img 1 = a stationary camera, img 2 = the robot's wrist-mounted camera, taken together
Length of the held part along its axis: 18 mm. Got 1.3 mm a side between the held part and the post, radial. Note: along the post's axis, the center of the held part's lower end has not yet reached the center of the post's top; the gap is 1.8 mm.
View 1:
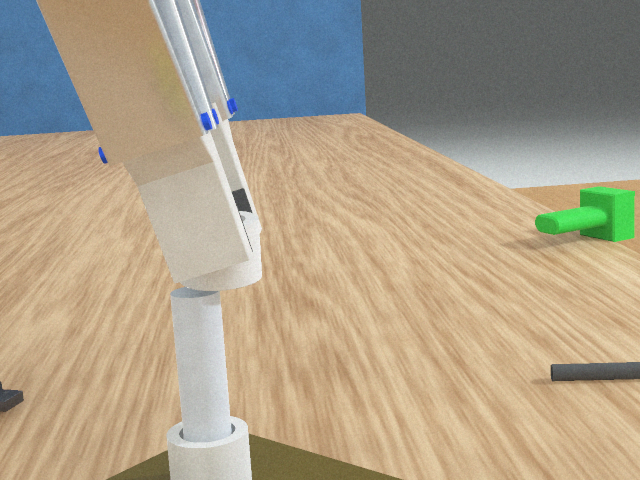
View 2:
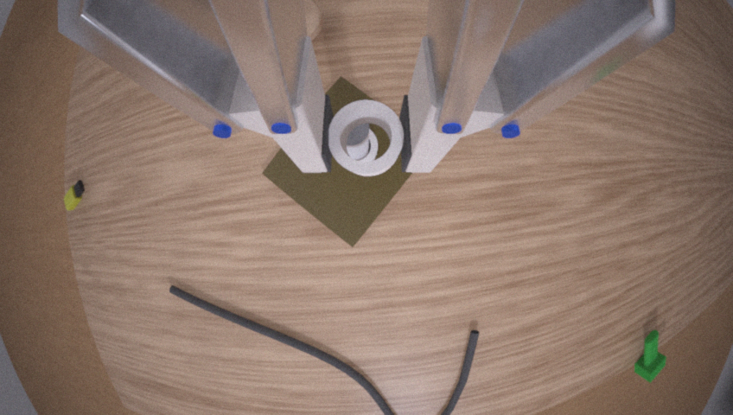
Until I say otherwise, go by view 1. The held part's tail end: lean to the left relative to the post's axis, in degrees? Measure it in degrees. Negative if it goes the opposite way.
-1
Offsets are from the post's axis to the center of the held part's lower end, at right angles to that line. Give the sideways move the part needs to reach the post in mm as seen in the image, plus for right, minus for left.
-8.0 mm
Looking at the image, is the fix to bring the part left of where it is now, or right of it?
The fix is to bring it left.
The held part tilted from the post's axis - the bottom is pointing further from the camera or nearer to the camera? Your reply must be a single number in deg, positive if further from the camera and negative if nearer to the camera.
+3
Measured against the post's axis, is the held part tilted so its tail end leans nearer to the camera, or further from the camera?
nearer
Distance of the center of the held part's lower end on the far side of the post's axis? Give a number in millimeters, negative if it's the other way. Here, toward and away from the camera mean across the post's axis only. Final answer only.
+5.7
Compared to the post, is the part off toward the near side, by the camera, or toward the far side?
Toward the far side, 5.7 mm.
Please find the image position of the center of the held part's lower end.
(221, 278)
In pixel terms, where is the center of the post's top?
(195, 291)
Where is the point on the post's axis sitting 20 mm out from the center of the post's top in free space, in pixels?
(189, 225)
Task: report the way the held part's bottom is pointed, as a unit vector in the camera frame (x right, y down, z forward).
[0.04, 0.97, 0.26]
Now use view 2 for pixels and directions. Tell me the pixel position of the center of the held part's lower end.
(368, 144)
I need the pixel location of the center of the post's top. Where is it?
(351, 127)
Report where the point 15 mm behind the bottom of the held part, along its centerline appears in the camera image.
(366, 137)
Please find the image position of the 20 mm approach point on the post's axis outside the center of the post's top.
(347, 114)
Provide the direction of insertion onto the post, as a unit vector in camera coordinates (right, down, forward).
[0.00, -0.05, 1.00]
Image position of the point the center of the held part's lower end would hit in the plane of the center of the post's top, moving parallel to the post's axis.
(368, 145)
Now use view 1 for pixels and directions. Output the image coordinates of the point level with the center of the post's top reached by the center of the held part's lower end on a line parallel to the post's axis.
(221, 284)
